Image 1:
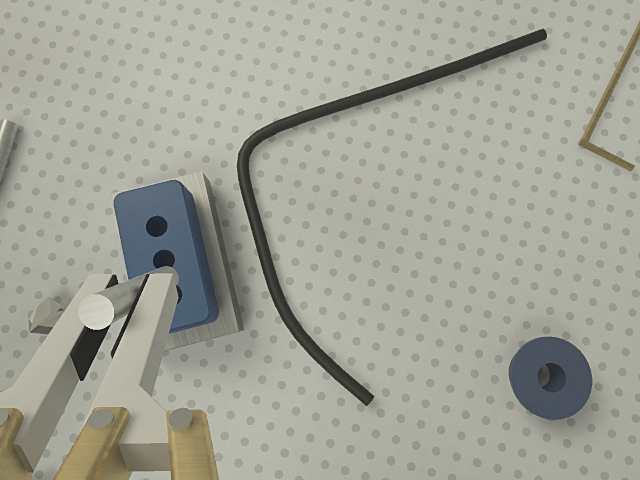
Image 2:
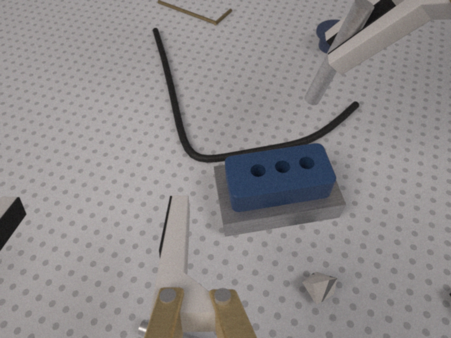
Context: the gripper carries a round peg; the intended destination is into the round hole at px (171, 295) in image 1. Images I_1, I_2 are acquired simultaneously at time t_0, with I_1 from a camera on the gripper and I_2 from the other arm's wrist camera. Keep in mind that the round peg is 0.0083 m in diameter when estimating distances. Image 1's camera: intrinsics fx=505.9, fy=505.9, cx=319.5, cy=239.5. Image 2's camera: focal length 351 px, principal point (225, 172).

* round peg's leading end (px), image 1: (166, 278)
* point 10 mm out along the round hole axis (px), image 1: (164, 293)
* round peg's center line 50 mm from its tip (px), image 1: (103, 308)
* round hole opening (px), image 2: (306, 162)
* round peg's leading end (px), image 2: (311, 99)
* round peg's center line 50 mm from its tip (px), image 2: (359, 13)
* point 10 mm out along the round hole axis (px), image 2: (309, 152)
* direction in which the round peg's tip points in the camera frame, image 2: [-0.19, 0.54, 0.82]
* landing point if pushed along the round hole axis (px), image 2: (300, 149)
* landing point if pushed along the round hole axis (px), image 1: (196, 287)
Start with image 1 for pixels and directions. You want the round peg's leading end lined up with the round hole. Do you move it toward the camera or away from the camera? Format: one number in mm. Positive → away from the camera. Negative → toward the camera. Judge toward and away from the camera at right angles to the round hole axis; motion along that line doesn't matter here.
9.5
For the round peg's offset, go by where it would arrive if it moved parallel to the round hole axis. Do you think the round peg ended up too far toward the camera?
Yes
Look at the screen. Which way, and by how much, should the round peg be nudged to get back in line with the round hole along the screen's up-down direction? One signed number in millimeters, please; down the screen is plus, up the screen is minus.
+5.6 mm
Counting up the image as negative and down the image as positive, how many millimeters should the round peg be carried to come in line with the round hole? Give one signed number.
+5.6 mm
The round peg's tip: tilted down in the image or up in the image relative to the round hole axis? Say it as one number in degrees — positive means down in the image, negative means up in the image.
-13
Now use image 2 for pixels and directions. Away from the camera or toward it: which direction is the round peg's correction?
Toward the camera.
